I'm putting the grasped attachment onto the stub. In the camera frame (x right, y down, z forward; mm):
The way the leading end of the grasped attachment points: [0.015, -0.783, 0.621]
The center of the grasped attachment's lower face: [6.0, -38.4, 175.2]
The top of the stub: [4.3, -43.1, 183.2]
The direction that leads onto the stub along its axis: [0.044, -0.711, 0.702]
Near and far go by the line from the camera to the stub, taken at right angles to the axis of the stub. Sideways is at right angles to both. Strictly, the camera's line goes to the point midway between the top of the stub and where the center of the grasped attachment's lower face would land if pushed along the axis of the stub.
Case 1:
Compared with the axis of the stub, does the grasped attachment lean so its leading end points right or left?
left
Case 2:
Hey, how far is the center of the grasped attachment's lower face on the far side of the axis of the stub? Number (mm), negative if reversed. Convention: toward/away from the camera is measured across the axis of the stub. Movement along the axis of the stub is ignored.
-2
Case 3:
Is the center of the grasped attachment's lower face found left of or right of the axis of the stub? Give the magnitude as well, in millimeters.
right, 2 mm
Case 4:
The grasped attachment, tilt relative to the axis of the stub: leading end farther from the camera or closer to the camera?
closer
